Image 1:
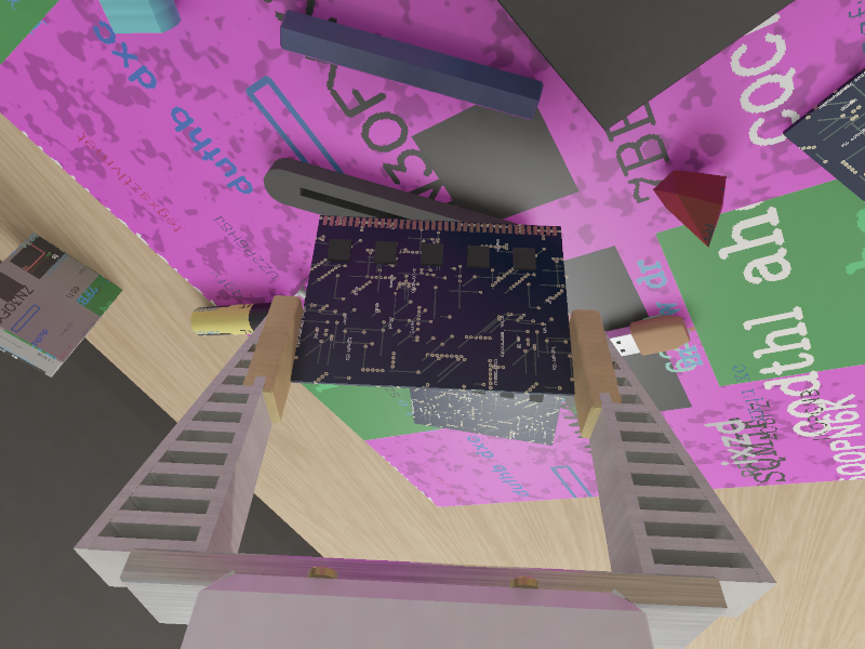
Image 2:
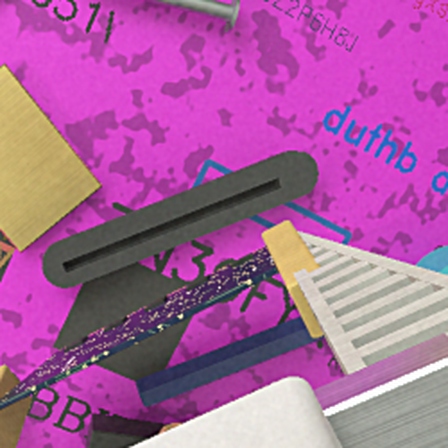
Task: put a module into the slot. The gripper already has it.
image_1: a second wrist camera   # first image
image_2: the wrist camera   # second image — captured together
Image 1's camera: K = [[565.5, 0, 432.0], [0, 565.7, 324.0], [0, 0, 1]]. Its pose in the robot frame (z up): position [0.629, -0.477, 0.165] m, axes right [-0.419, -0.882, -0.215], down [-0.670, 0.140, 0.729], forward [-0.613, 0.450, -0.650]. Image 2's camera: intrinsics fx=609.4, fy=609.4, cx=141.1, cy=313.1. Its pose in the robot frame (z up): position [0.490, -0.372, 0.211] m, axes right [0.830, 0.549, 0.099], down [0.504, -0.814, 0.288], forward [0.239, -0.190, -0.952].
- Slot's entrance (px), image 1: [403, 221]
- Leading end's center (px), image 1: [440, 221]
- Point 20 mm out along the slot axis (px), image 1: [389, 257]
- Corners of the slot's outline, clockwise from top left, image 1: [300, 187], [509, 247], [506, 254], [300, 195]
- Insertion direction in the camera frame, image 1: [0.22, -0.73, 0.65]
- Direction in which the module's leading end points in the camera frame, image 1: [0.04, -0.87, 0.49]
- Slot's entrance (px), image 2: [171, 225]
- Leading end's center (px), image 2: [158, 302]
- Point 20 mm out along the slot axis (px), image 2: [181, 235]
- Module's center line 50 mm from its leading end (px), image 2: [130, 338]
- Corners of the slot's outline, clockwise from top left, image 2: [61, 263], [278, 177], [281, 187], [65, 272]
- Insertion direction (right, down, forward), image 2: [-0.10, -0.29, 0.95]
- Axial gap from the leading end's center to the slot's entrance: 17.0 mm
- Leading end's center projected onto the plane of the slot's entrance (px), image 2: [152, 289]
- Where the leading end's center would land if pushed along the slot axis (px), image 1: [450, 191]
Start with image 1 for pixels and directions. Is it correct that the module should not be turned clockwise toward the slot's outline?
No
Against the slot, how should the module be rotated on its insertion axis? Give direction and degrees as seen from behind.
Clockwise 8°
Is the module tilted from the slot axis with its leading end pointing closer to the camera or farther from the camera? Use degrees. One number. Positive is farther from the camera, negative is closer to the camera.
-9
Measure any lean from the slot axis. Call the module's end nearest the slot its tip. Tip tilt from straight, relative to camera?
9° toward the camera.
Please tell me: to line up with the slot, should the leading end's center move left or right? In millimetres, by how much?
Left, 11.6 mm
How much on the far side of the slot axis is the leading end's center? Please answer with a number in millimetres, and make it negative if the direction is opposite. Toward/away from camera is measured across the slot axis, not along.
-19.8
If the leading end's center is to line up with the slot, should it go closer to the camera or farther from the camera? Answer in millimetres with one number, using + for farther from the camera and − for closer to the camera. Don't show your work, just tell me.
+19.8
